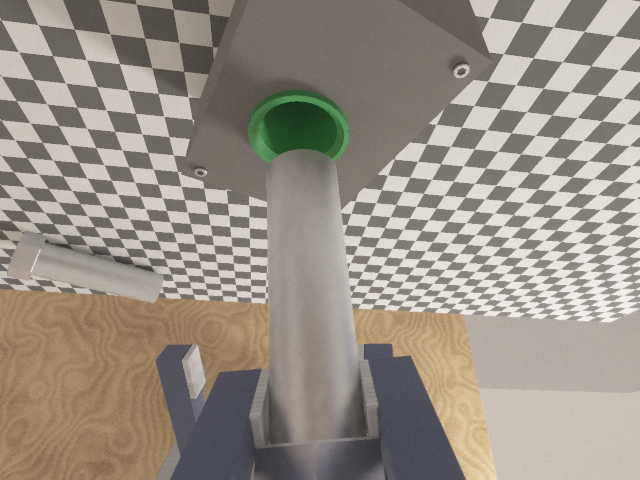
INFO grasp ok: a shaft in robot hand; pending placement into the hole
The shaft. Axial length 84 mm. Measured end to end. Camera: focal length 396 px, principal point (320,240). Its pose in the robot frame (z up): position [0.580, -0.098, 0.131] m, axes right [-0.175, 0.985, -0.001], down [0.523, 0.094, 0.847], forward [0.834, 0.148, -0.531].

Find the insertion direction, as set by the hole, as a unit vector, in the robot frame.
[0.00, 0.00, -1.00]
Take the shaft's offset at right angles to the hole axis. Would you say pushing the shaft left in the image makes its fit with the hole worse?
No
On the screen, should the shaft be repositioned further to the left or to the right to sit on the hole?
It should be repositioned further to the left.
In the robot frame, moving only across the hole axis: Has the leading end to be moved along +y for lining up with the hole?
No
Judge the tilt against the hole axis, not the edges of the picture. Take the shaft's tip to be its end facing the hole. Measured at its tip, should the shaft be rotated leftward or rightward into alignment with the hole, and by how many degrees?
Rightward, 4°
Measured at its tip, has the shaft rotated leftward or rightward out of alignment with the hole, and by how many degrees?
Leftward, 4°
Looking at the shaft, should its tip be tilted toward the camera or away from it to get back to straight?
away
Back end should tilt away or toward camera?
toward
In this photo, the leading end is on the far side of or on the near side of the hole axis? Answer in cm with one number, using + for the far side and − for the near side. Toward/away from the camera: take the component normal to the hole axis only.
0.5
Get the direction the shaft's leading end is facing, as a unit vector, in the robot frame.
[-0.05, -0.08, -1.00]
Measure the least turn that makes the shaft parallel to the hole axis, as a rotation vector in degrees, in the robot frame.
[5, -3, 0]
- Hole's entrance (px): (298,137)
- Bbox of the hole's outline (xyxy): [259, 106, 337, 164]
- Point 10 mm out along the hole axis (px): (297,162)
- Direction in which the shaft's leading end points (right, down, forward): [-0.07, -0.88, 0.47]
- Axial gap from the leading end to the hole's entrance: 0.9 cm
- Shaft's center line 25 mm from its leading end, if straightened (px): (299,243)
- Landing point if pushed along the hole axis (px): (302,150)
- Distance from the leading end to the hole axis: 0.5 cm
